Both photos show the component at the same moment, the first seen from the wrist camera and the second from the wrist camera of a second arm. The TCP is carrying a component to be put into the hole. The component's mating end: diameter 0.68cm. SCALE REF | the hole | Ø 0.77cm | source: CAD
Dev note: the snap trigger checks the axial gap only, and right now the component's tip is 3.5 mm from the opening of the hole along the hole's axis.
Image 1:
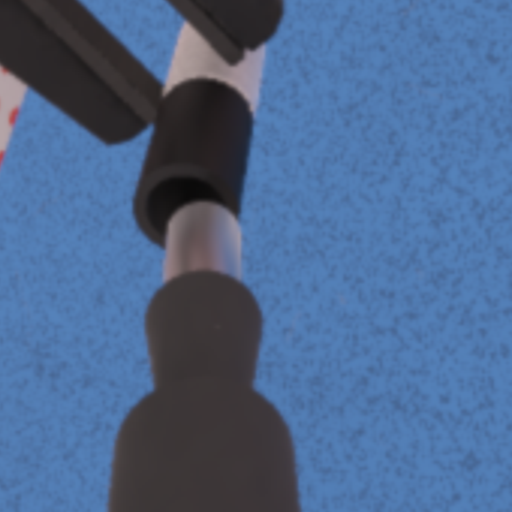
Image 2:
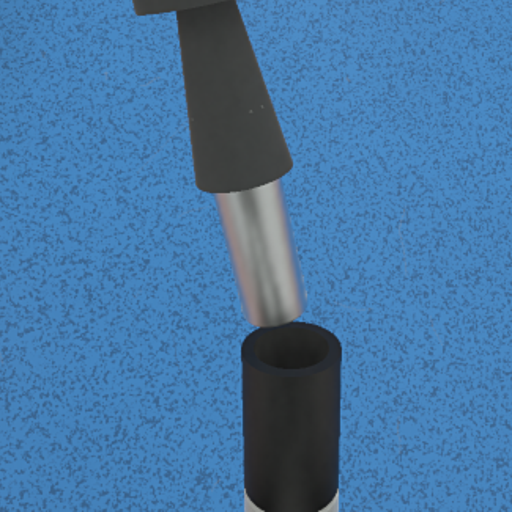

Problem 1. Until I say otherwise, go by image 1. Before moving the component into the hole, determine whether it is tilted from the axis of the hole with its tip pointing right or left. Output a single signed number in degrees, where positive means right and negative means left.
-5
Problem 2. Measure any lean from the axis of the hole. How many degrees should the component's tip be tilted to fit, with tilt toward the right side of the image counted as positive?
5°
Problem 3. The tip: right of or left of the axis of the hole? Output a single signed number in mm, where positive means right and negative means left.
2
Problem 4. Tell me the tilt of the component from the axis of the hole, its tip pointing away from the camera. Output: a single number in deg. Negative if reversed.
10
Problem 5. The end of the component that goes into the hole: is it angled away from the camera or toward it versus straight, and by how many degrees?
Away from the camera, 10°
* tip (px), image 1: [203, 234]
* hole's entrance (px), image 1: [185, 210]
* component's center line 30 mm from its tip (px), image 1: [203, 439]
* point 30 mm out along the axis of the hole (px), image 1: [132, 452]
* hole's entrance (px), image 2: [291, 347]
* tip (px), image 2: [276, 309]
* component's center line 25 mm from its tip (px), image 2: [221, 75]
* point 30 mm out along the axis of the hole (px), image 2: [291, 54]
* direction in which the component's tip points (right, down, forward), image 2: [0.19, 0.94, 0.29]
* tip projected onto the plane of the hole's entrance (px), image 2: [276, 339]
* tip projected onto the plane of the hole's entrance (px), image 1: [207, 211]
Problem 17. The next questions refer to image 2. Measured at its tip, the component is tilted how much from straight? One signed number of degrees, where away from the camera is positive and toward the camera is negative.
+2°
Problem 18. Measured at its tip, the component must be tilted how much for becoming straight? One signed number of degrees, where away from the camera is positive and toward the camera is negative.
-2°
